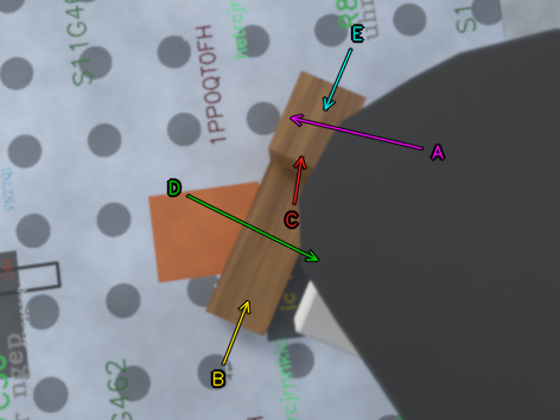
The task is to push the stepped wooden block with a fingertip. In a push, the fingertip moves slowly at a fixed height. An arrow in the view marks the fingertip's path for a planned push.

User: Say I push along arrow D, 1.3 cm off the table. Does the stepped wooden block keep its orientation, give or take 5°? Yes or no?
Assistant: No
